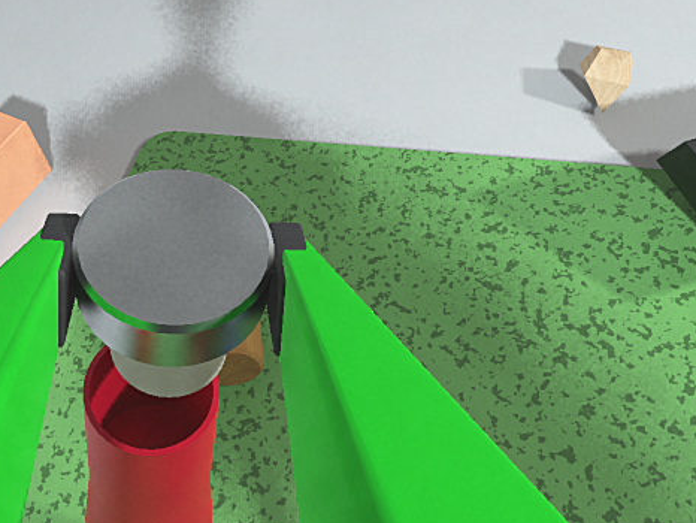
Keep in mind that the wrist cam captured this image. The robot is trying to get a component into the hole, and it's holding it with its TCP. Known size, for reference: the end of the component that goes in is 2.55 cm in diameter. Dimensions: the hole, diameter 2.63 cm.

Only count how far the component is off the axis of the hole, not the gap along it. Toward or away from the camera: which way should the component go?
Toward the camera

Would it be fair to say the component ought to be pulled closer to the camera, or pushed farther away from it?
pulled

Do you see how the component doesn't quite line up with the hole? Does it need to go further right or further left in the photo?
It needs to go further left.

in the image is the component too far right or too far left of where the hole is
too far right
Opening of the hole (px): [151, 388]
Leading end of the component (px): [168, 341]
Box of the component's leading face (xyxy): [110, 292, 227, 396]
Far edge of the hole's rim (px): [153, 333]
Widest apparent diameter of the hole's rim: 124 px
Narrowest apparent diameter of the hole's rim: 116 px
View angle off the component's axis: 32 degrees
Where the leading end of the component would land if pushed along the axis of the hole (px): [167, 383]
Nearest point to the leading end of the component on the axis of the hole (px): [152, 346]
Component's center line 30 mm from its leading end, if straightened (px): [172, 247]
